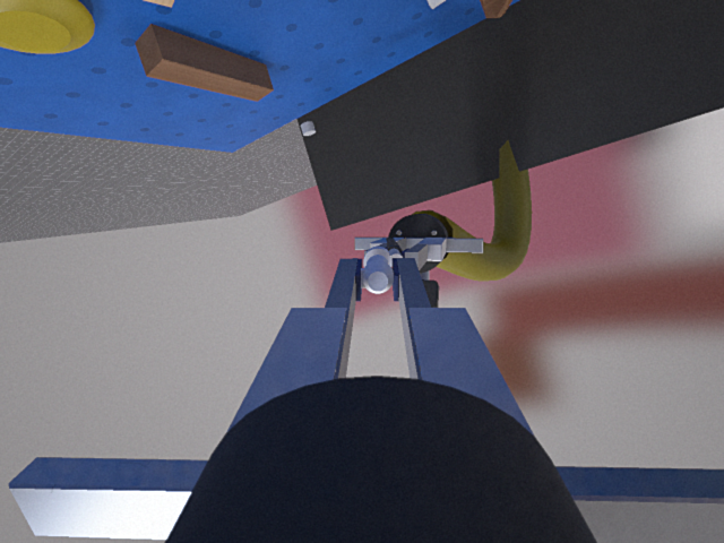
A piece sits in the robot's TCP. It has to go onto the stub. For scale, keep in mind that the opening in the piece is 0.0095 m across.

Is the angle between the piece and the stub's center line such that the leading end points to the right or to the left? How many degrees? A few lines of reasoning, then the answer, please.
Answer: Leading end at (377, 259)
50 mm back along its center line: (377, 274)
If it were straight, that would be at (377, 274)
The difference has a component of 0.0 px to the left
At about 2.17 px/mm, that's 0.0 / 2.17 = 0.0 mm
Its tail end leans asin(0.0 / 50) = 0° that way
So: 0 deg
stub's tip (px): (396, 261)
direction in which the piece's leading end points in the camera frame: [0.04, -0.17, 0.98]
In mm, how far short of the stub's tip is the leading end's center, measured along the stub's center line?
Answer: Can't tell exactly when looking along the axis: probably 0 to 12 mm. A side view would help.
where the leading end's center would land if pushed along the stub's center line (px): (377, 258)
